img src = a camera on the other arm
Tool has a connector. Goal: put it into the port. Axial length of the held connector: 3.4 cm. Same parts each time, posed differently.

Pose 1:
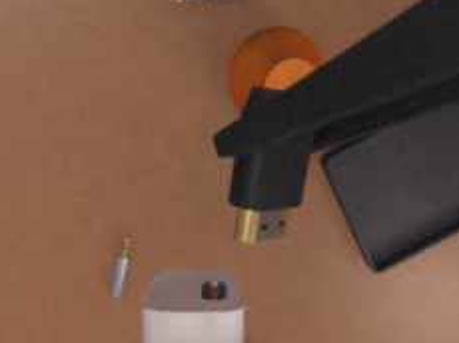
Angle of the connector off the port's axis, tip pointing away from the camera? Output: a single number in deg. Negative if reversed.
3.6

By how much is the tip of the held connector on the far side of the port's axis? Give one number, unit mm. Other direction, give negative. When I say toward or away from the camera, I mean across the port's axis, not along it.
0.5

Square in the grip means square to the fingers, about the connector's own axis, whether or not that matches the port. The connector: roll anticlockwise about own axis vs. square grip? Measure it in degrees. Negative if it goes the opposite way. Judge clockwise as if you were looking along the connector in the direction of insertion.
-0.1

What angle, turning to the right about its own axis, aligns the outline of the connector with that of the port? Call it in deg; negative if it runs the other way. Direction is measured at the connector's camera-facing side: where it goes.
35.6

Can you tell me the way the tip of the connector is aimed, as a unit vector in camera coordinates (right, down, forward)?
[-0.14, 0.95, 0.29]

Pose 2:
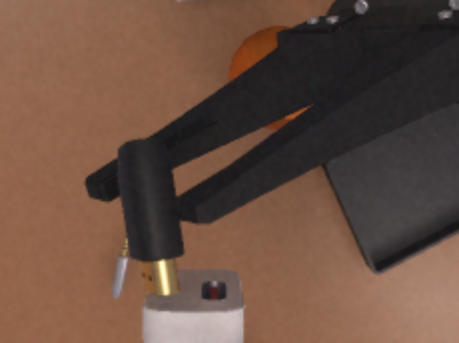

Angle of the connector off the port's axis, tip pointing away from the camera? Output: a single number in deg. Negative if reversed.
-5.9

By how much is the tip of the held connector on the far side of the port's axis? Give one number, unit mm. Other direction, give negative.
-6.1

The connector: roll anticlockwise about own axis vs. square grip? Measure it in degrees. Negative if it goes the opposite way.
-29.0

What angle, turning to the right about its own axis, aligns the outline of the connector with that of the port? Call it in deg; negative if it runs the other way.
-17.3

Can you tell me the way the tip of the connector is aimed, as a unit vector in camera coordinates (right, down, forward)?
[0.14, 0.98, 0.13]

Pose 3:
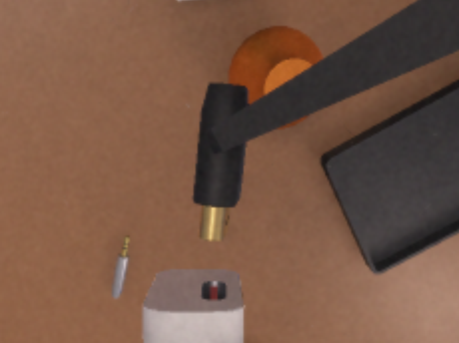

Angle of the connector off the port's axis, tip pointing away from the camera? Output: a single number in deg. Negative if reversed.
1.4

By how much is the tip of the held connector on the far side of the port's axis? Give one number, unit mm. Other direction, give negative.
0.0

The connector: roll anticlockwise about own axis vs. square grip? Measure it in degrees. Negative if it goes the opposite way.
-5.3

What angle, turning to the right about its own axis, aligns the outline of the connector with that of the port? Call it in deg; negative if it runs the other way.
5.4

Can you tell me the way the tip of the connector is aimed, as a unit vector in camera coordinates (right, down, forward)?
[-0.10, 0.96, 0.25]

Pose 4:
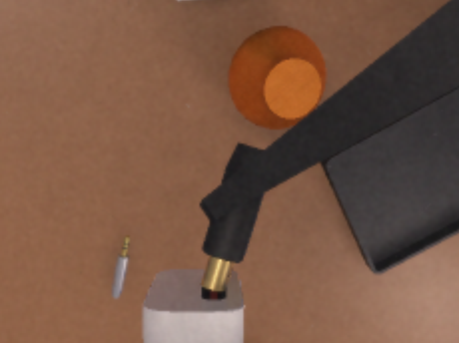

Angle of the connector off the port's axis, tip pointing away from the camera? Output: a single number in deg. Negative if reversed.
-1.0

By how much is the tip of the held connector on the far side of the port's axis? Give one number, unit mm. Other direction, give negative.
2.2

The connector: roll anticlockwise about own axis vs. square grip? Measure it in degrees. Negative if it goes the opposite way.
8.3

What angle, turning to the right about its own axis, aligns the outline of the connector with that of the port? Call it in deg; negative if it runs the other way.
6.3

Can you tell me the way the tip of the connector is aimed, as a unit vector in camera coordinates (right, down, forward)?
[-0.28, 0.94, 0.20]
